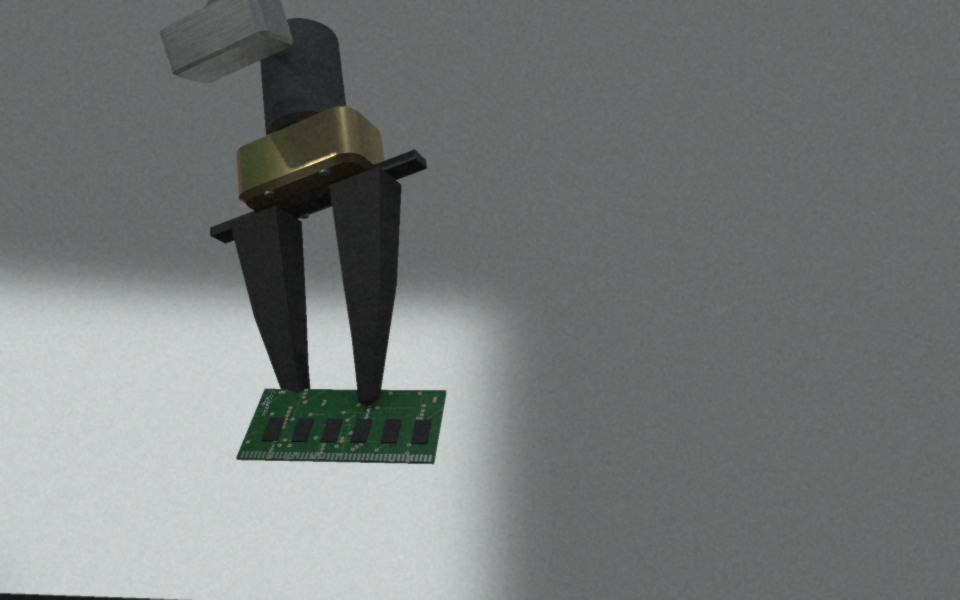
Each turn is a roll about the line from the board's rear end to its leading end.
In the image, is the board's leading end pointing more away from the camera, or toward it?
Toward

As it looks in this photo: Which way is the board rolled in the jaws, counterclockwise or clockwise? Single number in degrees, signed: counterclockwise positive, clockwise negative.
-20

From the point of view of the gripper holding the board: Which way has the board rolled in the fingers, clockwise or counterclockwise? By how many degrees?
20° counterclockwise

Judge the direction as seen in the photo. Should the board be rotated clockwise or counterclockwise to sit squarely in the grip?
Counterclockwise

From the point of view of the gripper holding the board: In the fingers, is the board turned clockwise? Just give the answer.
No
